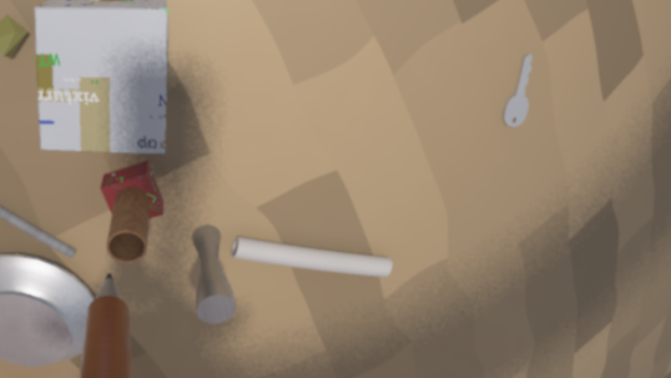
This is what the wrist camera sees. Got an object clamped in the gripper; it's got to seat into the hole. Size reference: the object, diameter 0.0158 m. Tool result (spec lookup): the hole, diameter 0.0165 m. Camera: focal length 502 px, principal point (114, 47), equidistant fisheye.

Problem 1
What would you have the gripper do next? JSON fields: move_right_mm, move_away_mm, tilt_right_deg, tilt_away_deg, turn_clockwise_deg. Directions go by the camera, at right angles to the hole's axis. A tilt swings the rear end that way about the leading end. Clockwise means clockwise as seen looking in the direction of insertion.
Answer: {"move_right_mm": 6.1, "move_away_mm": -2.8, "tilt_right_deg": -3, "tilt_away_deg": 11, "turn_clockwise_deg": 0}
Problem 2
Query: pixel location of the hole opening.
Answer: (126, 247)
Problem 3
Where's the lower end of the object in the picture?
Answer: (109, 274)
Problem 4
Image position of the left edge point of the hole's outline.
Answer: (109, 244)
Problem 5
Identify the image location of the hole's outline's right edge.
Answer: (144, 249)
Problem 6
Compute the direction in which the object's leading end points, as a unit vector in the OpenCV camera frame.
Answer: [0.00, -0.01, 1.00]
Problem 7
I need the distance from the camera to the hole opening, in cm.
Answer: 24.1 cm
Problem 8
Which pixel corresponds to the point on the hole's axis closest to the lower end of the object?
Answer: (123, 271)
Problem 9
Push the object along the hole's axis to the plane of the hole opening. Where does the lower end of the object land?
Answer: (113, 250)
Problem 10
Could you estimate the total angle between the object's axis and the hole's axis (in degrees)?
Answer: 12 degrees
